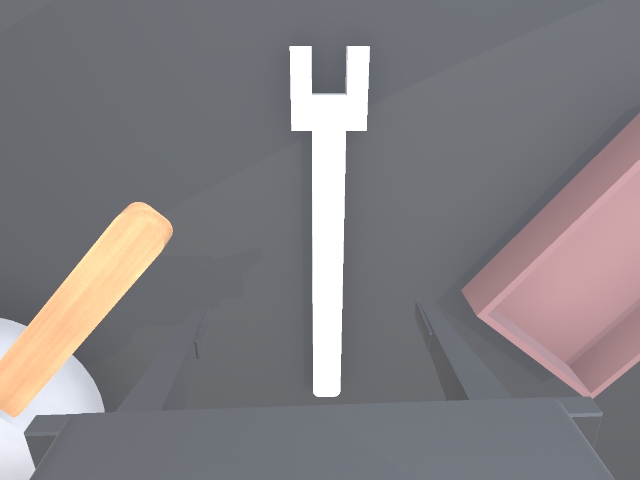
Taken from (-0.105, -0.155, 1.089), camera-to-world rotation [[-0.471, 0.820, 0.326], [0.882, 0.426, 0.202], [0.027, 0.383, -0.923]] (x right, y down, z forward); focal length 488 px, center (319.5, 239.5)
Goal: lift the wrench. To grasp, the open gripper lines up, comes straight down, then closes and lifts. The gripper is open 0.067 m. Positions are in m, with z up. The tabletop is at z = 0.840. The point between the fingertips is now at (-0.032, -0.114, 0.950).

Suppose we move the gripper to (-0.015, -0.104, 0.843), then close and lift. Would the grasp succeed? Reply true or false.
true
